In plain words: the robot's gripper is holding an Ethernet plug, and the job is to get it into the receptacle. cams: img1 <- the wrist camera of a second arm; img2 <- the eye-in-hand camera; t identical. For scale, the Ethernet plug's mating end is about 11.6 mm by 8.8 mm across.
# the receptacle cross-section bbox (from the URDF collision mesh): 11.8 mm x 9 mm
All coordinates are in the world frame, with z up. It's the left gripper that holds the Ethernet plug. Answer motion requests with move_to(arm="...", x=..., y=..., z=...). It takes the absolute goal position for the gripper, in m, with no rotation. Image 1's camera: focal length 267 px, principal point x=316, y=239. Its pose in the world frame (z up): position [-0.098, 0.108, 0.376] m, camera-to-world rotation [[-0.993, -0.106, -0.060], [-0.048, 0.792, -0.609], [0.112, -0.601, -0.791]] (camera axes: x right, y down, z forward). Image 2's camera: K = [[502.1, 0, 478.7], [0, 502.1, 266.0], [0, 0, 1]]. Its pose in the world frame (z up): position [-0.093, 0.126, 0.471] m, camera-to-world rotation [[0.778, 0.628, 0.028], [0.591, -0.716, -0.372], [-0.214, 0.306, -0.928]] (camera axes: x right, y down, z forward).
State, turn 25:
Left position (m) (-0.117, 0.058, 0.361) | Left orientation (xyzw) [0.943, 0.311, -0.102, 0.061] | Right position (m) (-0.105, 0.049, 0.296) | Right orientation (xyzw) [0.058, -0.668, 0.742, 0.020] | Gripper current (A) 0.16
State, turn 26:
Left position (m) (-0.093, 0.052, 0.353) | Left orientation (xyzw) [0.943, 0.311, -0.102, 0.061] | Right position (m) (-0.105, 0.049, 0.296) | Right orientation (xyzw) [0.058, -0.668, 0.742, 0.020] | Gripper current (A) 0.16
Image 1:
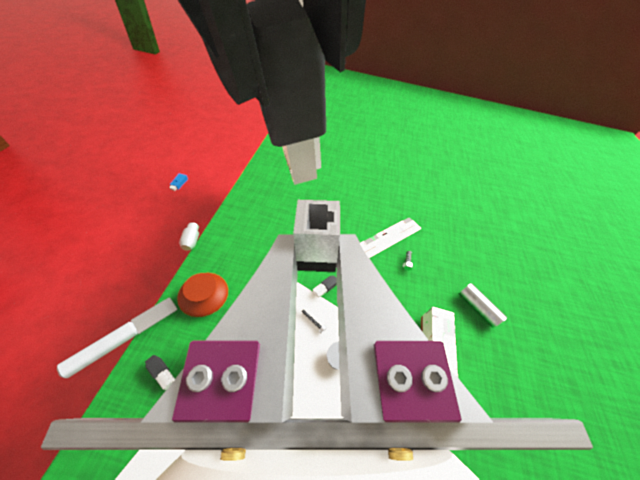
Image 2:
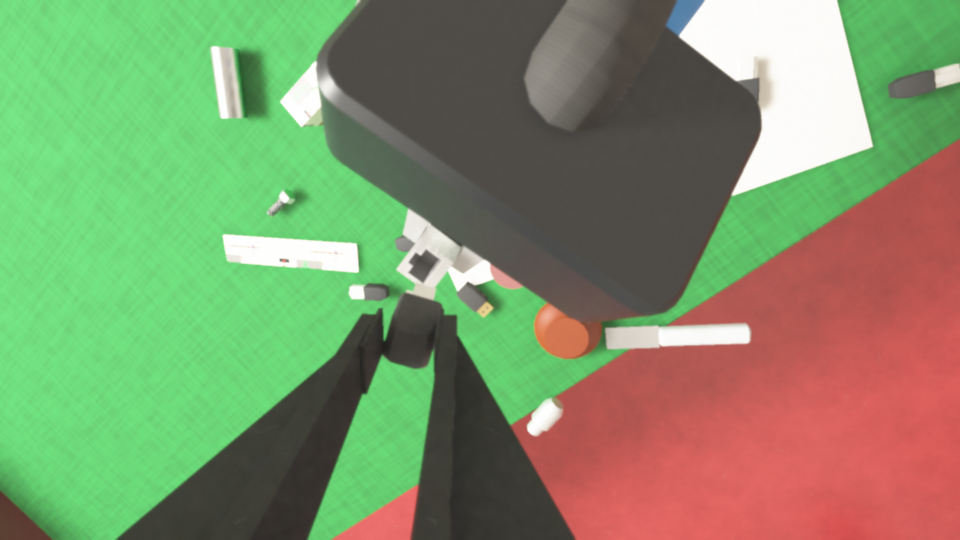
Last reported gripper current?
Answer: 0.16 A
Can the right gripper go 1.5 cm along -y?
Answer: move_to(arm="right", x=-0.105, y=0.034, z=0.296)
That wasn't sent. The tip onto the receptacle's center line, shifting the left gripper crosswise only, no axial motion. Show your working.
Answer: Now at (-0.093, 0.052, 0.353)
Move by (-0.005, 0.002, 0.001)
x: -0.093 - 0.005 = -0.098
y: 0.052 + 0.002 = 0.054
z: 0.353 + 0.001 = 0.354
=> move_to(arm="left", x=-0.098, y=0.054, z=0.354)
